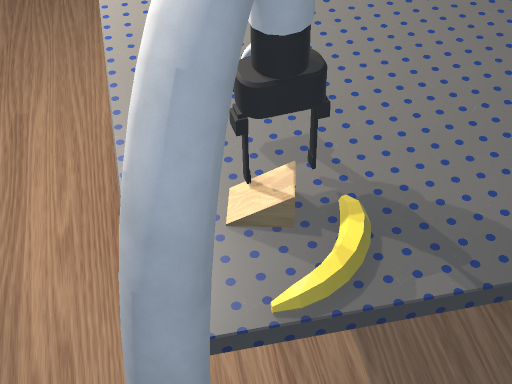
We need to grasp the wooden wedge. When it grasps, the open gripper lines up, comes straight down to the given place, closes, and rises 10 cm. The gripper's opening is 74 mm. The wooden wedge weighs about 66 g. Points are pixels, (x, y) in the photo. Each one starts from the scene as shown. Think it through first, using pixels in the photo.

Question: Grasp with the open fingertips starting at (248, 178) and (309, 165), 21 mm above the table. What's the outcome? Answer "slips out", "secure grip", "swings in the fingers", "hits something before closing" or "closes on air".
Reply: Way in: clear.
The fingers overlap it by 14 mm from their tips.
They meet a corner or a slope.
That's too steep for friction to hold.
Answer: slips out

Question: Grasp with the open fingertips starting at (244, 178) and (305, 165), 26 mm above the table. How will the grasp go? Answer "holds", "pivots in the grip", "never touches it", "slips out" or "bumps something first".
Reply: Way in: clear.
The fingers overlap it by 16 mm from their tips.
They meet a corner or a slope.
That's too steep for friction to hold.
Answer: slips out
